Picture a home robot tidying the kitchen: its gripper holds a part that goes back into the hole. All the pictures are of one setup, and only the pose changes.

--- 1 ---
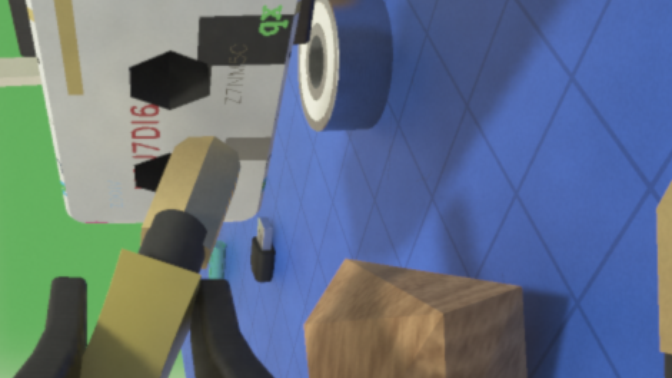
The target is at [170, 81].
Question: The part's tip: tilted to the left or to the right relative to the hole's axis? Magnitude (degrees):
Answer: 20 degrees right

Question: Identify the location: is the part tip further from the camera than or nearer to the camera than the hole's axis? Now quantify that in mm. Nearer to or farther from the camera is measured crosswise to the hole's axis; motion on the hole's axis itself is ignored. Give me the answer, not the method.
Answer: 13 mm further

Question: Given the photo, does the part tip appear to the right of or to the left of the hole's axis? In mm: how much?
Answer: 8 mm right

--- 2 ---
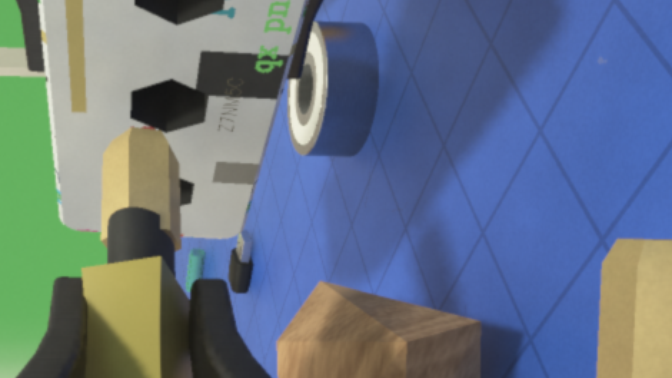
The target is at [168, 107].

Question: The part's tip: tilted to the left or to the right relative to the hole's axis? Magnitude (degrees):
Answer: 3 degrees left

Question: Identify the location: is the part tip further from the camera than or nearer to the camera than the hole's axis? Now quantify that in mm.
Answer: 1 mm further

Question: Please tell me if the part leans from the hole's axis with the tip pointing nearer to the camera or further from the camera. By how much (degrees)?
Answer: 0 degrees

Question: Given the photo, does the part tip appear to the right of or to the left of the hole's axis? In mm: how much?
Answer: 5 mm left

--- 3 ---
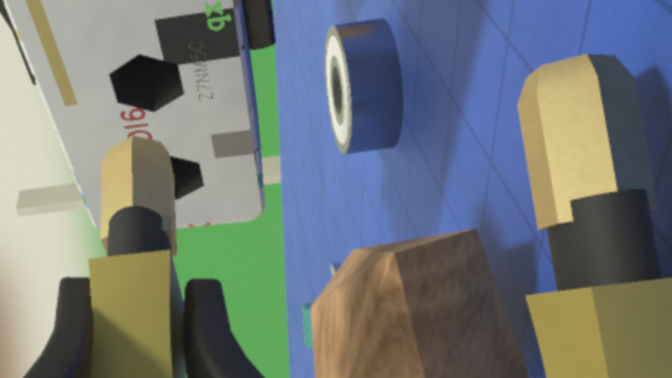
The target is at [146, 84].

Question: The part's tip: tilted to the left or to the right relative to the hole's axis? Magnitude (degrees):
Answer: 2 degrees left

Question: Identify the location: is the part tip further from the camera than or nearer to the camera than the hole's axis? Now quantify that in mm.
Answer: 4 mm nearer

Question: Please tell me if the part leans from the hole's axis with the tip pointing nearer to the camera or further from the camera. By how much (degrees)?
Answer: 2 degrees nearer

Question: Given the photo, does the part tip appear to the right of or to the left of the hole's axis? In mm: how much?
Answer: 1 mm left

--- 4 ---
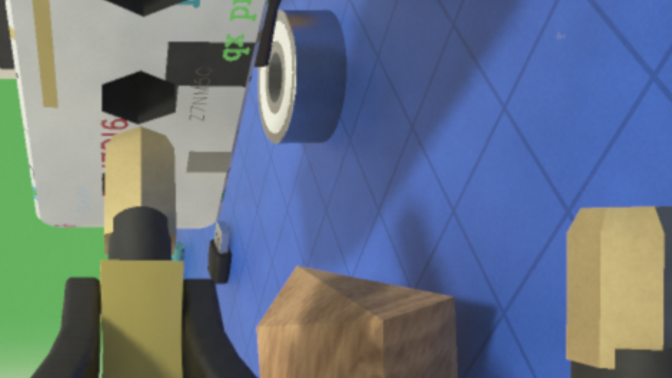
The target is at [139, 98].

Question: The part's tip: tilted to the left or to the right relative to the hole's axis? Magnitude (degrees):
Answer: 0 degrees

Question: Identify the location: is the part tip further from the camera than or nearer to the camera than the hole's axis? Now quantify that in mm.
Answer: 0 mm

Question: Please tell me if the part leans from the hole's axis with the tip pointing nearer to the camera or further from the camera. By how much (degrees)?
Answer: 0 degrees

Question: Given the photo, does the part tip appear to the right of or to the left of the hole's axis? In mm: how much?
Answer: 0 mm

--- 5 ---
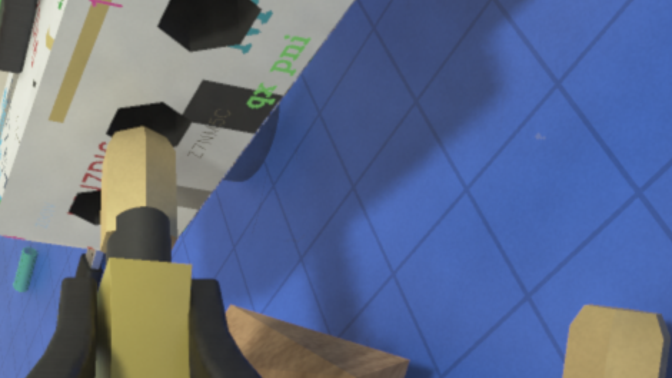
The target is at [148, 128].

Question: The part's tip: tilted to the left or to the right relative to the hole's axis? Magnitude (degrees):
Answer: 0 degrees

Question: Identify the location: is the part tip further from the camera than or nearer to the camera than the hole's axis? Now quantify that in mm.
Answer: 0 mm

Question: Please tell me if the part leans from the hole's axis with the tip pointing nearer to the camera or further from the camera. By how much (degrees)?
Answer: 0 degrees

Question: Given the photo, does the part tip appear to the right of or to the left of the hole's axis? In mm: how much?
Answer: 2 mm left

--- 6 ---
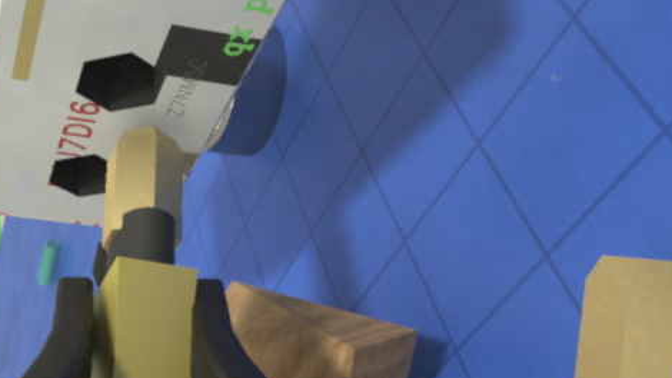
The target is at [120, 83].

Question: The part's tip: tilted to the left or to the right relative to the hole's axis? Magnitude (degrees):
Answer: 2 degrees right

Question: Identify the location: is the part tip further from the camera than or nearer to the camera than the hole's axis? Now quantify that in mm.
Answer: 15 mm further

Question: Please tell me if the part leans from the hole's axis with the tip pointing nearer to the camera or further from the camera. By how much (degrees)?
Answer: 0 degrees

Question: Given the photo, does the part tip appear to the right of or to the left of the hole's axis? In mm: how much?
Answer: 5 mm right

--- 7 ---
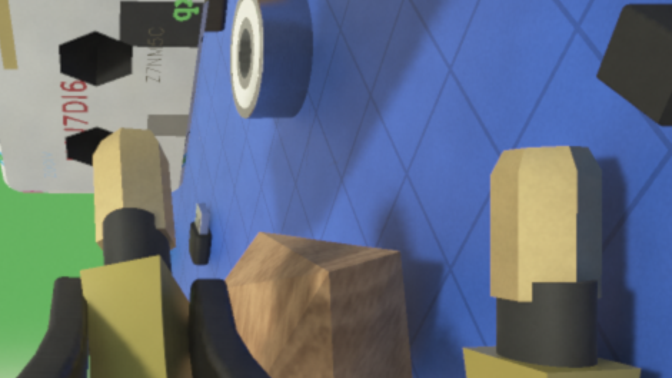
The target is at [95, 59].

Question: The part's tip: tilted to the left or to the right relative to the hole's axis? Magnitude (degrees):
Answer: 3 degrees left

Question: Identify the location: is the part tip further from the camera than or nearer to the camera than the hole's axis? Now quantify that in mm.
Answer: 1 mm nearer

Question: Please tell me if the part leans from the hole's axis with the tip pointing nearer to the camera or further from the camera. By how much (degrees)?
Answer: 0 degrees

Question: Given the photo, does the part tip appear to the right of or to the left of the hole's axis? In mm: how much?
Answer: 8 mm right

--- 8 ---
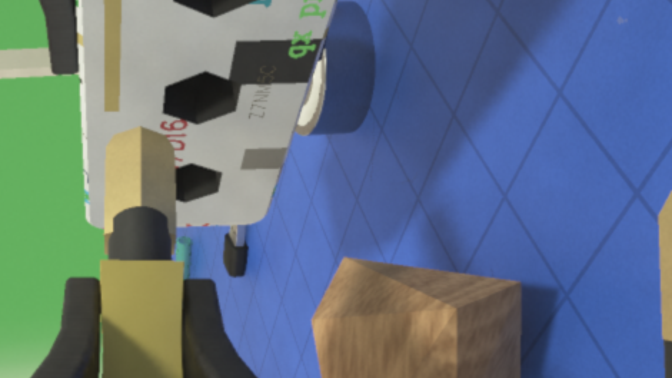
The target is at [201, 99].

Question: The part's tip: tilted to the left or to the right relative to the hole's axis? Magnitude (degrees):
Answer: 3 degrees right

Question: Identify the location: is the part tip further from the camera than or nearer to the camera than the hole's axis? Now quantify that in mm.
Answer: 2 mm nearer

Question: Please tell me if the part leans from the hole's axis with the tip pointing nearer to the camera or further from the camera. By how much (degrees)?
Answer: 1 degree further

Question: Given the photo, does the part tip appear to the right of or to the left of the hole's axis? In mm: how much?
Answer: 14 mm left
